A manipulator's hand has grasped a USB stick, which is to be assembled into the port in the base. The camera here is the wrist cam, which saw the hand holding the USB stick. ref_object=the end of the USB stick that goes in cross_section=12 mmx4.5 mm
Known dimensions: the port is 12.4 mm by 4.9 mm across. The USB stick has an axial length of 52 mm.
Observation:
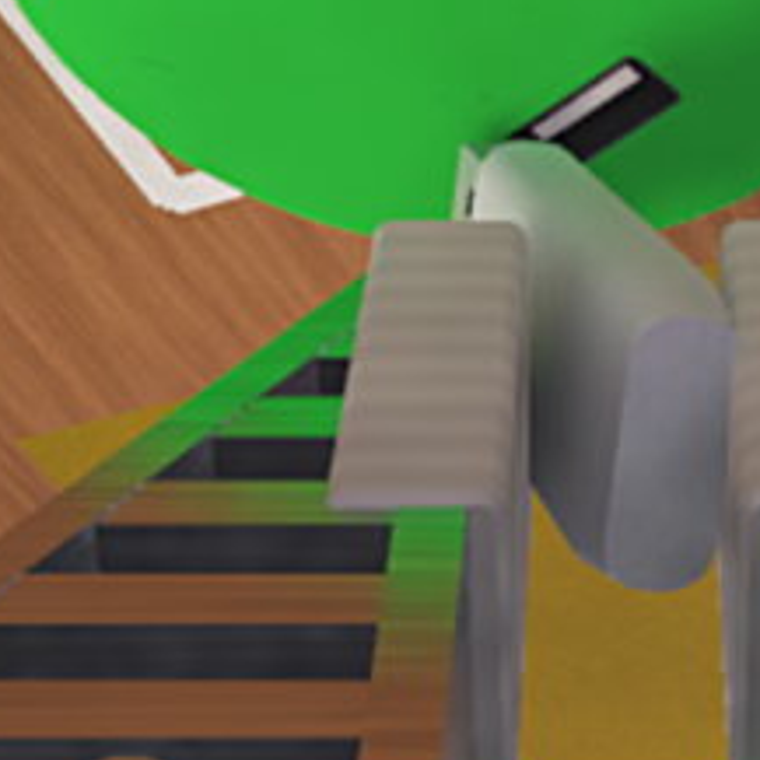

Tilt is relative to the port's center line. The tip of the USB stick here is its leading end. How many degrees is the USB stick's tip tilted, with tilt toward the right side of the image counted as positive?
-14°

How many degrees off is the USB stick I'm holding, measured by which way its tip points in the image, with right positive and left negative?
-14°

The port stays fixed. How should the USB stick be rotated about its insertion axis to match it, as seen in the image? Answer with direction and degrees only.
clockwise 35 degrees

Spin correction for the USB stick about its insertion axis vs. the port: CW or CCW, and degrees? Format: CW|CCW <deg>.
CW 35

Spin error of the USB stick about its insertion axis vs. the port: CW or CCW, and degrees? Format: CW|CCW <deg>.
CCW 35

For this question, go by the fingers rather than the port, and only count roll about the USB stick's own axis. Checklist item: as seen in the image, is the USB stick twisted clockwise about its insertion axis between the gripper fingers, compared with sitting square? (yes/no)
Yes

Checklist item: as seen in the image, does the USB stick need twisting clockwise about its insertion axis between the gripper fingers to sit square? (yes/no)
No

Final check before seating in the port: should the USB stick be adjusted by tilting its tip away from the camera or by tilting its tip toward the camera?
It should be adjusted by tilting its tip 35° toward the camera.

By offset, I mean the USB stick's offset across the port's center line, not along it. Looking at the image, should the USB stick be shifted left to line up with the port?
No

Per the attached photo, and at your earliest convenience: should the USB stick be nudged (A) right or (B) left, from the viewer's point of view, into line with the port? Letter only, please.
A

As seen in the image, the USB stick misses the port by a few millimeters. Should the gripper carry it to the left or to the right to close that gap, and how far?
To the right, 6.9 mm

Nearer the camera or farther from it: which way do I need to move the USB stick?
Nearer the camera.
